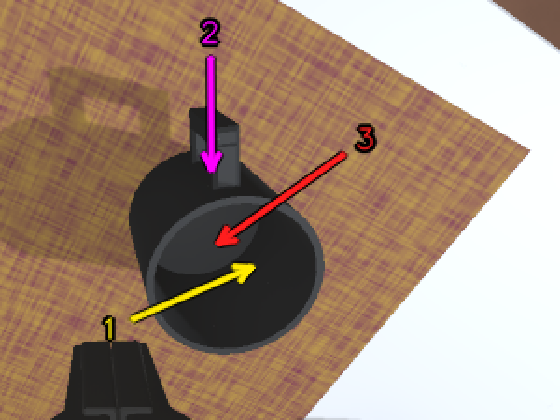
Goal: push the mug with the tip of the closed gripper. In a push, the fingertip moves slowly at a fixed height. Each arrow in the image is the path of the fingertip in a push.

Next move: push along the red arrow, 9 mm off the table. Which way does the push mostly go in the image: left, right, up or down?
left

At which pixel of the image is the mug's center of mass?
(209, 229)

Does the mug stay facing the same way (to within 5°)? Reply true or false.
false
